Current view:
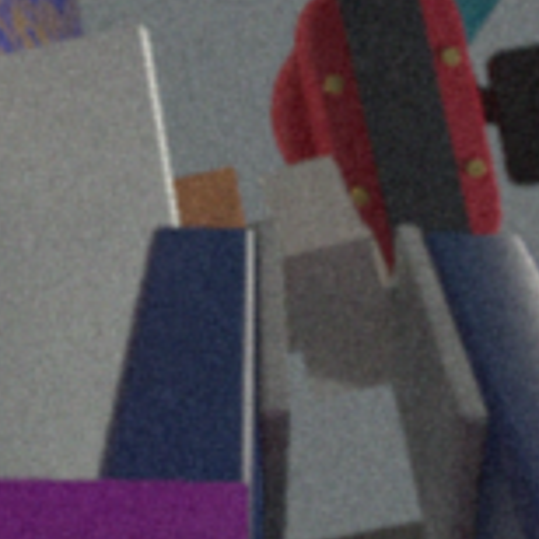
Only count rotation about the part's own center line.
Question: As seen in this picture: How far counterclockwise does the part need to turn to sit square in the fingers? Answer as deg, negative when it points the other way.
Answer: -15
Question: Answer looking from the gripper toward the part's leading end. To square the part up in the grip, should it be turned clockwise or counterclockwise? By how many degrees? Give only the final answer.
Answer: Clockwise, 15 degrees
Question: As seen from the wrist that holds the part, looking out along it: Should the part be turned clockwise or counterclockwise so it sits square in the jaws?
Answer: Clockwise
